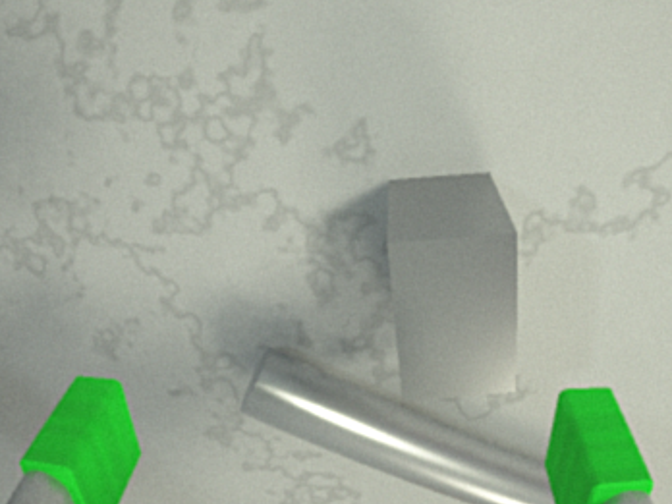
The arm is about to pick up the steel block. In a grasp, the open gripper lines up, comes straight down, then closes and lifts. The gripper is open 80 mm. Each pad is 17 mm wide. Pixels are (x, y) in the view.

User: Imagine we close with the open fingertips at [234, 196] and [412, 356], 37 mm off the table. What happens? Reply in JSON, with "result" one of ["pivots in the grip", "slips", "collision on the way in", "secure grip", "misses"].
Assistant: {"result": "collision on the way in"}
